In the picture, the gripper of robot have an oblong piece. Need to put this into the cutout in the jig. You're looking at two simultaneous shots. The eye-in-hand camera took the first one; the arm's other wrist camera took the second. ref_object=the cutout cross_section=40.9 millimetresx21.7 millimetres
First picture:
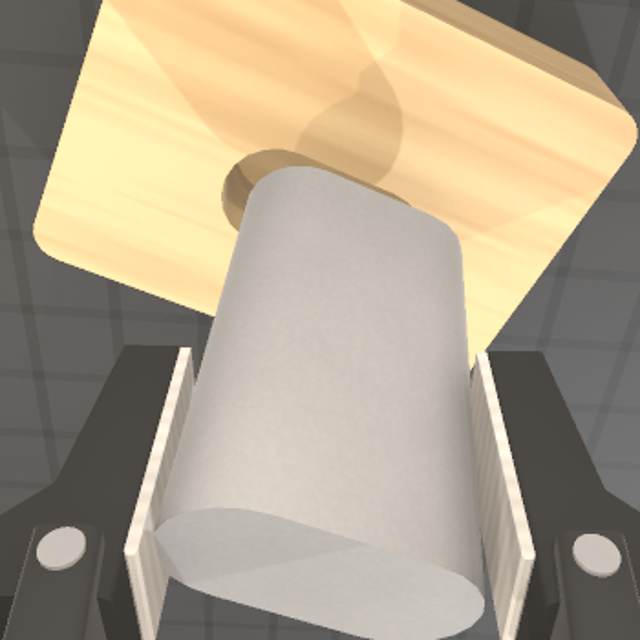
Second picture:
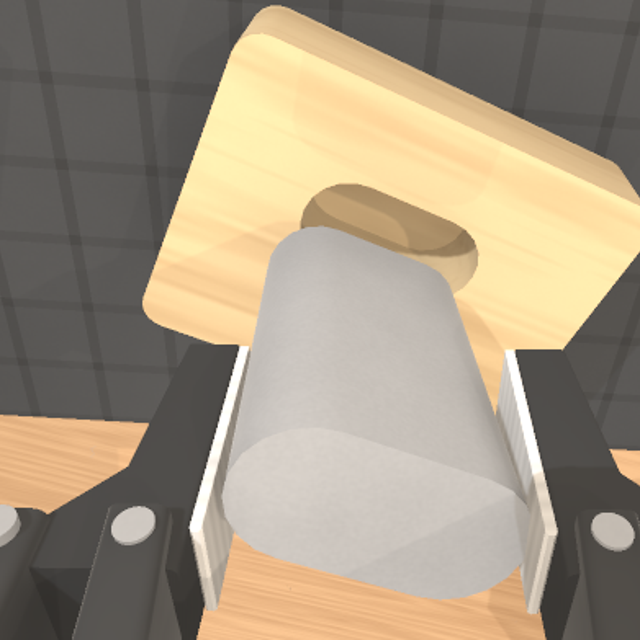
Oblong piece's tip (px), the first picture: (355, 235)
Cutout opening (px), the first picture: (323, 219)
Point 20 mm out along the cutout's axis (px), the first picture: (321, 278)
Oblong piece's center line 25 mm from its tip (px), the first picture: (344, 339)
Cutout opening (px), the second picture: (390, 244)
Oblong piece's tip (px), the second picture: (362, 290)
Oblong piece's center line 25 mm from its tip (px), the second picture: (368, 355)
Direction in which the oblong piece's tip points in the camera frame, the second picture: [-0.08, -0.40, 0.91]
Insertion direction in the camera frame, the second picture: [0.00, -0.52, 0.85]
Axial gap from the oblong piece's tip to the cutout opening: 12.2 mm
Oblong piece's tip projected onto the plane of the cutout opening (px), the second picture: (364, 258)
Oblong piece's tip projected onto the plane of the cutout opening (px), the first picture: (354, 202)

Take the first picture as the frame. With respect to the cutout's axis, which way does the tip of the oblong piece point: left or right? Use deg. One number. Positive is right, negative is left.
4

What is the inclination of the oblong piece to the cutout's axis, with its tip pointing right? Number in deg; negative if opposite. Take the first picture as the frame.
4

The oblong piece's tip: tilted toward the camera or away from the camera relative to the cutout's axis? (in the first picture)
Toward

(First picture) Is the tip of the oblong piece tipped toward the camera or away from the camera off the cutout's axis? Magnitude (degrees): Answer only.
8° toward

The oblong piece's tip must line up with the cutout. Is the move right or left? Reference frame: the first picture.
Left

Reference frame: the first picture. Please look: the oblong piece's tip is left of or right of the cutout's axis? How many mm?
5.8 mm right

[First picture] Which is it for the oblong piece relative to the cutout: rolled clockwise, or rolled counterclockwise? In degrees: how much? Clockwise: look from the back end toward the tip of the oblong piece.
0°

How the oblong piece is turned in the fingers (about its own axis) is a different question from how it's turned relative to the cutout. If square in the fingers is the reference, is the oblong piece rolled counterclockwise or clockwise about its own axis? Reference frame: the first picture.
Clockwise

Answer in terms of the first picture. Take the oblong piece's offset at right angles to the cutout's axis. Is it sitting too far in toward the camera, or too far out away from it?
Too far in toward the camera

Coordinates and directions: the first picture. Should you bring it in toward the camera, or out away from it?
Out away from it
